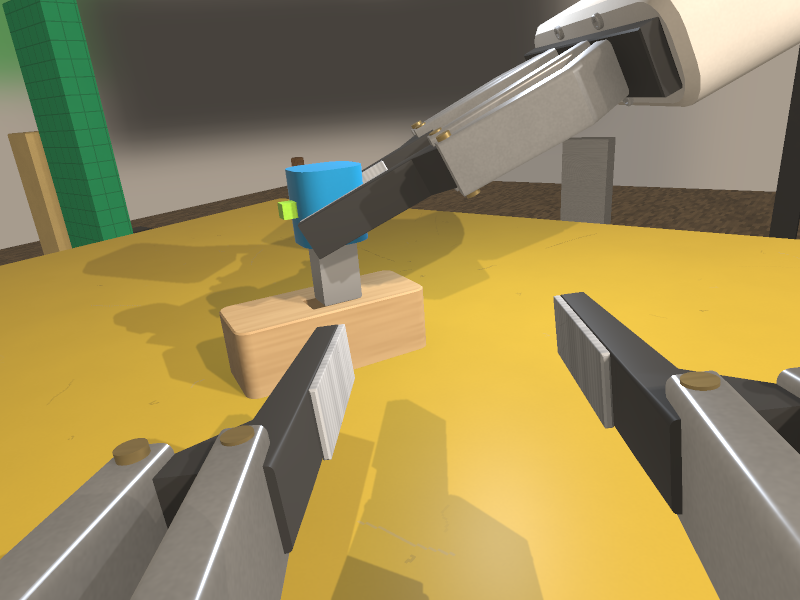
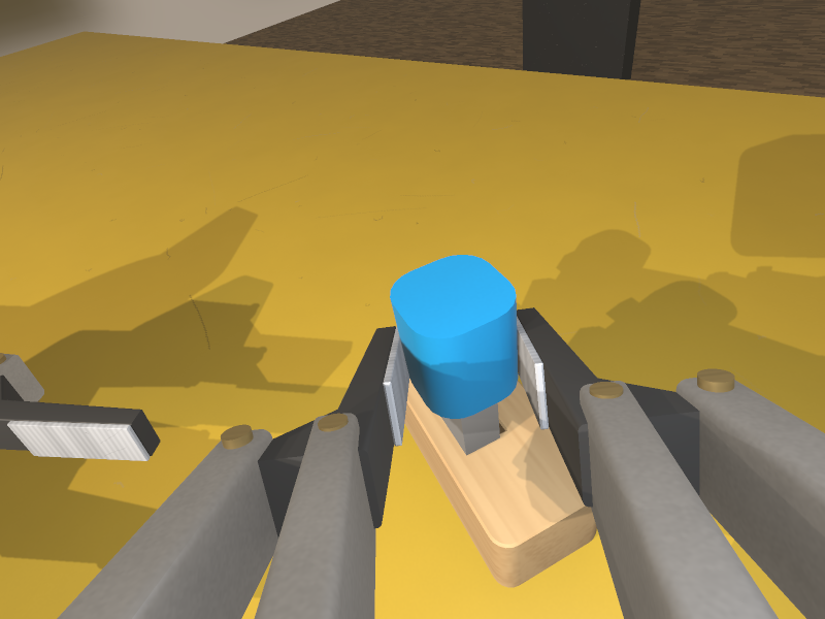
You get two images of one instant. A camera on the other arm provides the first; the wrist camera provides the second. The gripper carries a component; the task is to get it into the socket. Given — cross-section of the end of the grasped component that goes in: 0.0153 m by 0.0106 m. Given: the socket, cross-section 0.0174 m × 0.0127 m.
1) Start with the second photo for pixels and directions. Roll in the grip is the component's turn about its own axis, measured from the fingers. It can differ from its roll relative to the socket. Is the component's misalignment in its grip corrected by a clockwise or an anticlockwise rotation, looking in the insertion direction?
Clockwise
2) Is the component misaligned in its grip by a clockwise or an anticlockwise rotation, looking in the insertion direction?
Anticlockwise
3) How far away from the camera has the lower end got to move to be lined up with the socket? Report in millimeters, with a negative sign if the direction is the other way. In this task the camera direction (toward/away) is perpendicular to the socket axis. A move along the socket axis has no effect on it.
4
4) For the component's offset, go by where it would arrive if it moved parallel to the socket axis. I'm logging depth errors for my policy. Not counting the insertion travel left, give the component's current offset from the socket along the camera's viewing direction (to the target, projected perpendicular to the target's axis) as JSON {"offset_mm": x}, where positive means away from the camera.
{"offset_mm": -4}
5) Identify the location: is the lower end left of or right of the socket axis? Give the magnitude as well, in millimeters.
left, 1 mm
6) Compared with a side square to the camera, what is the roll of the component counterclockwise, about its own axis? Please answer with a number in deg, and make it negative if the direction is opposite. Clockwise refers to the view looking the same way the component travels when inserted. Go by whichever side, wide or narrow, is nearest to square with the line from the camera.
24
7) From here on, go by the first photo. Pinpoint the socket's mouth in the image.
(329,299)
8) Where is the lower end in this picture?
(338,298)
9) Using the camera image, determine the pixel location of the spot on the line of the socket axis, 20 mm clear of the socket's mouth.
(323,249)
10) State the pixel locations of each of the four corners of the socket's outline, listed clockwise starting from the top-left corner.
(302,299), (343,289), (356,298), (314,309)
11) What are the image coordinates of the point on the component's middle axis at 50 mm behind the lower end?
(322,166)
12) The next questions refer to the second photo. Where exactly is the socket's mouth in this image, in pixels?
(469,417)
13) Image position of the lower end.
(469,427)
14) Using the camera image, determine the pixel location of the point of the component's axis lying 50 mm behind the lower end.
(451,293)
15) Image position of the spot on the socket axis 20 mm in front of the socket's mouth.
(463,371)
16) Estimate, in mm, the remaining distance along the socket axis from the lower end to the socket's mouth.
0 mm
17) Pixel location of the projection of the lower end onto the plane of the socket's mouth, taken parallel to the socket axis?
(469,428)
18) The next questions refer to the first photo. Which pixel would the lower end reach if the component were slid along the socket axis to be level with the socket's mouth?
(338,298)
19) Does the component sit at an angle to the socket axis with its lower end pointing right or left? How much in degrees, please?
0°
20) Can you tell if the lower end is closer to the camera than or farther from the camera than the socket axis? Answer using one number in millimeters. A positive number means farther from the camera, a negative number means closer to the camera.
-1
